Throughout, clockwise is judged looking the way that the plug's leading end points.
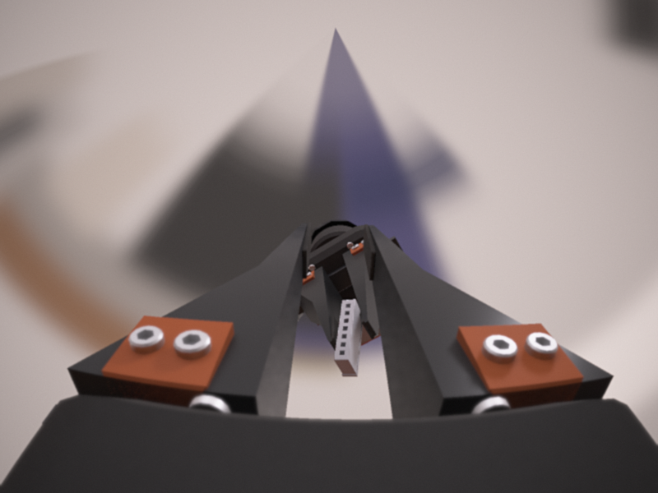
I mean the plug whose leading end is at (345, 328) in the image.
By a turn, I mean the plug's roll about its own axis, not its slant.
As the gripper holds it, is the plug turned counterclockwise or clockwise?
counterclockwise

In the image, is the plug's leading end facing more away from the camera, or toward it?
toward
